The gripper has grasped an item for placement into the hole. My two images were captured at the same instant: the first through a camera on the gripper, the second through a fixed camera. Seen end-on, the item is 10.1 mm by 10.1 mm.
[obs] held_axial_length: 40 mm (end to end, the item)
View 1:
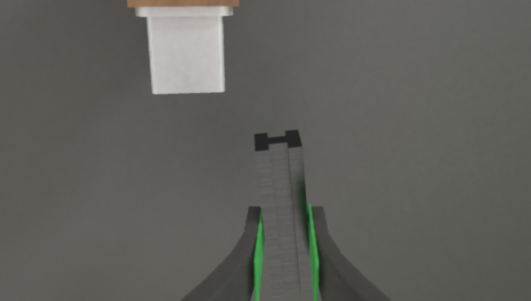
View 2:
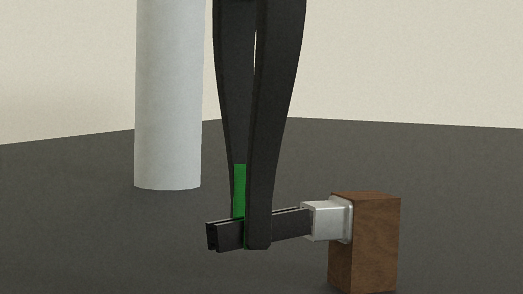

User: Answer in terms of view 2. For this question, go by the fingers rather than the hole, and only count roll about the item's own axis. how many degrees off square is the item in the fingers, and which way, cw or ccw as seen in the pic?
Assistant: 4° cw
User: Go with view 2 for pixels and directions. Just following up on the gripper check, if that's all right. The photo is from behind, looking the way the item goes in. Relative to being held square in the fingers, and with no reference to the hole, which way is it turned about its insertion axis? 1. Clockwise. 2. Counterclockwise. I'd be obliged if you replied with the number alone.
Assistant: 1
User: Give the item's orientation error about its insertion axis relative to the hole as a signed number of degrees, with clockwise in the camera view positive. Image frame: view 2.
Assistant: -6°
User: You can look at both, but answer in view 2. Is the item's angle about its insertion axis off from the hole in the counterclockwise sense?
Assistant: Yes.
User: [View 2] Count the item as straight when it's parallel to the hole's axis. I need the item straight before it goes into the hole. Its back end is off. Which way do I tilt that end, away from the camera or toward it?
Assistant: Away from the camera.
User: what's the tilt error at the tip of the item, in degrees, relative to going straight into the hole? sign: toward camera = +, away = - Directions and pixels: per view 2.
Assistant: -5°
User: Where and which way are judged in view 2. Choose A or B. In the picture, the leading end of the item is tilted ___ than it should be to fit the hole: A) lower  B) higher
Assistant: B
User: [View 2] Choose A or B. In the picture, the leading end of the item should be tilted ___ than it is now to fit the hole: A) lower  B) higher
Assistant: A
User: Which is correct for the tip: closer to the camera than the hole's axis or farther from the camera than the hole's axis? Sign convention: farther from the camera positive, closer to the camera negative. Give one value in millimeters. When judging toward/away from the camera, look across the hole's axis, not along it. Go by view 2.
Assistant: -19.4
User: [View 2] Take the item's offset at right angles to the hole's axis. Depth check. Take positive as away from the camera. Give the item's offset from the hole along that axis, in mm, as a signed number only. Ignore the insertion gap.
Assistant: -19.4
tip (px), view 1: [277, 140]
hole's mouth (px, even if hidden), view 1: [189, 86]
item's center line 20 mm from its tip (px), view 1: [284, 217]
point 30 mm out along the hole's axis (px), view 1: [195, 212]
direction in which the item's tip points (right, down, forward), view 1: [-0.10, -0.91, -0.41]
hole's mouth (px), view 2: [307, 221]
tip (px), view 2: [303, 220]
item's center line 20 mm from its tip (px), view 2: [259, 228]
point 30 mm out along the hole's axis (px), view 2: [242, 225]
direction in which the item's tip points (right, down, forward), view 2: [0.87, -0.11, 0.48]
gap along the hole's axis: 11.5 mm
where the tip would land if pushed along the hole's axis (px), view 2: [328, 218]
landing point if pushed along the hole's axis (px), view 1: [277, 88]
